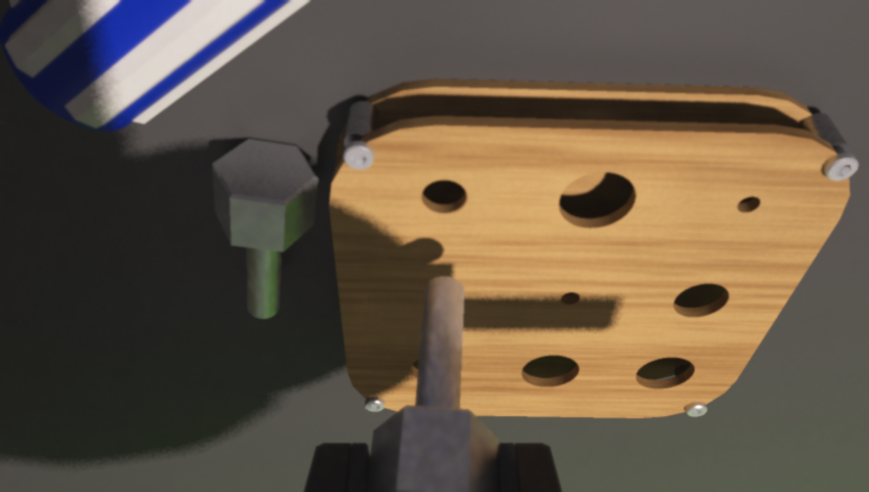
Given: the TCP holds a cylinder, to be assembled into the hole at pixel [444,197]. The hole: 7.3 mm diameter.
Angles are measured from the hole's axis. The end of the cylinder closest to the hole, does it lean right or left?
It leans right.

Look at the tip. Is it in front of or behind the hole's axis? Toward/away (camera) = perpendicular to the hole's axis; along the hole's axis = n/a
Behind

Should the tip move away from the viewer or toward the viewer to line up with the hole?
Toward
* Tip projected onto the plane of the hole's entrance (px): (444, 241)
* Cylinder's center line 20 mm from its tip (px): (438, 395)
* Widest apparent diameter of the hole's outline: 45 px
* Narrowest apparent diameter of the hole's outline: 33 px

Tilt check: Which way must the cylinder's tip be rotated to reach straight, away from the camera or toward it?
The tip must be rotated 2° away from the camera.

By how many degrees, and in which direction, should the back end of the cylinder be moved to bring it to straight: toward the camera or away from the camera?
2°, toward the camera
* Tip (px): (444, 285)
